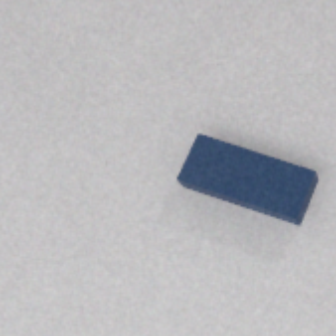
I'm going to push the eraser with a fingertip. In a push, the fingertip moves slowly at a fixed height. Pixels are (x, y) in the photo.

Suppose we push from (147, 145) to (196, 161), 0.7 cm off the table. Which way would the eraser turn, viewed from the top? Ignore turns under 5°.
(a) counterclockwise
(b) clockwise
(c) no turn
c

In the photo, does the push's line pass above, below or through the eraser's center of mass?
Through it

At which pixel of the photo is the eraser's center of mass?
(248, 179)
